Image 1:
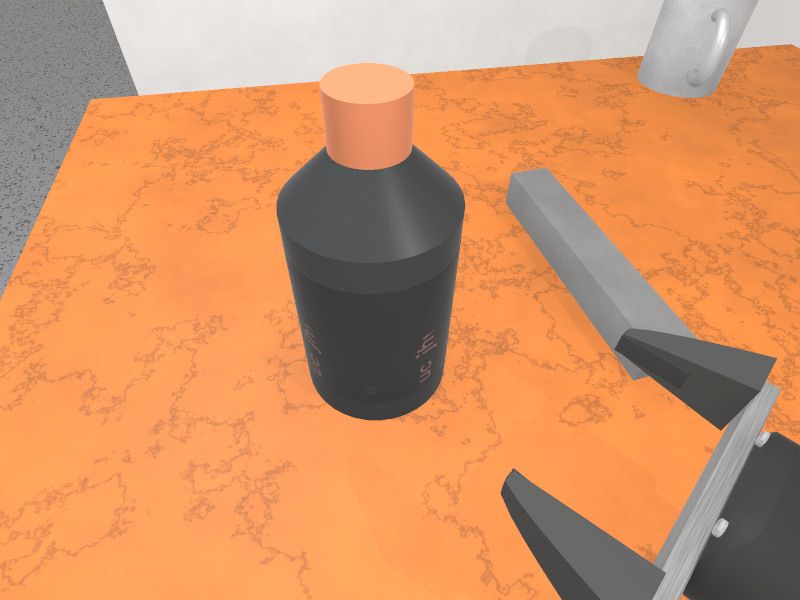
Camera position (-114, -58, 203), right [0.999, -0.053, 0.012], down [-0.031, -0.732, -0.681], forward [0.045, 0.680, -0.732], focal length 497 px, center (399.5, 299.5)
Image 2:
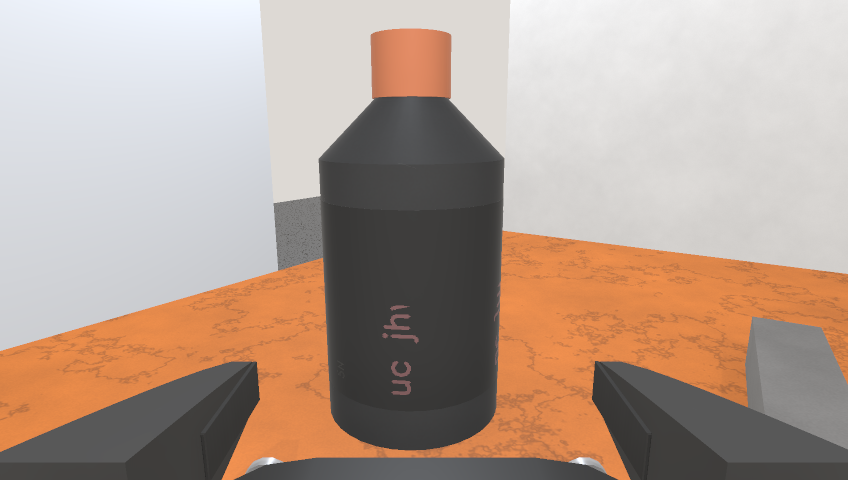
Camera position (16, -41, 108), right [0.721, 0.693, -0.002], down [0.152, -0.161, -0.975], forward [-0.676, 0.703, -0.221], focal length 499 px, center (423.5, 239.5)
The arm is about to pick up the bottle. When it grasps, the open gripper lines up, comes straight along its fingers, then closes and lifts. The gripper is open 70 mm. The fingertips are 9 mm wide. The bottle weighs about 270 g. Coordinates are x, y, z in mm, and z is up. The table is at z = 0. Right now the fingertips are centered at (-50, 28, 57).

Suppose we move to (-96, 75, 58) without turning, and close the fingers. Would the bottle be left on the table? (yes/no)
yes
